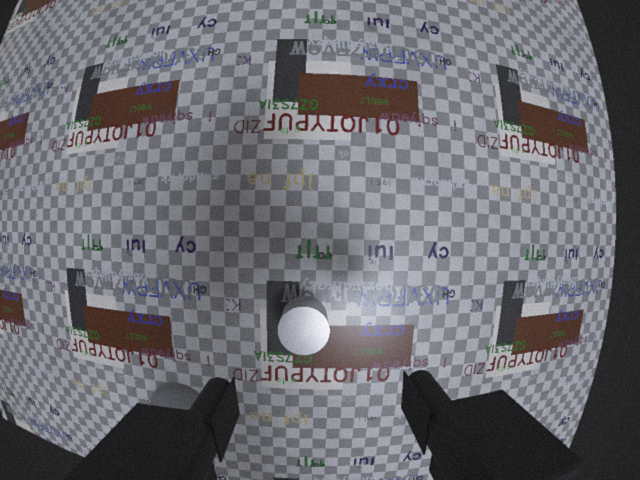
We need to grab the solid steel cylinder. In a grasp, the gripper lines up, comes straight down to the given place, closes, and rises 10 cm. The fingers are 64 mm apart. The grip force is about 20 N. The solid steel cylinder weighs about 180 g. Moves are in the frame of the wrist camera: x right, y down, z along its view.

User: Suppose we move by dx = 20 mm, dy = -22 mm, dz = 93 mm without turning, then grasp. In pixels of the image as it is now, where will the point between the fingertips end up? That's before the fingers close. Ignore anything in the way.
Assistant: (350, 296)

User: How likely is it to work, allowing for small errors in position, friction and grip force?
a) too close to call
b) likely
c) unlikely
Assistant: c
